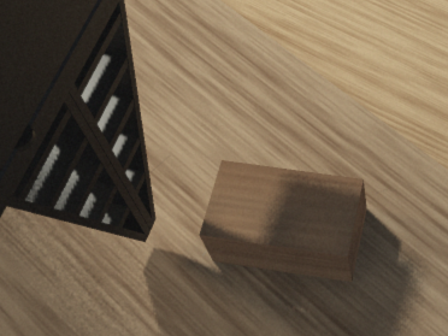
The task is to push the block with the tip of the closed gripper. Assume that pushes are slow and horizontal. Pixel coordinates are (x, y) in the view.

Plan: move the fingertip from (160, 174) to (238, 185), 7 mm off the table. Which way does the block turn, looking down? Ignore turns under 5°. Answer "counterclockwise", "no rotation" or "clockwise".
clockwise
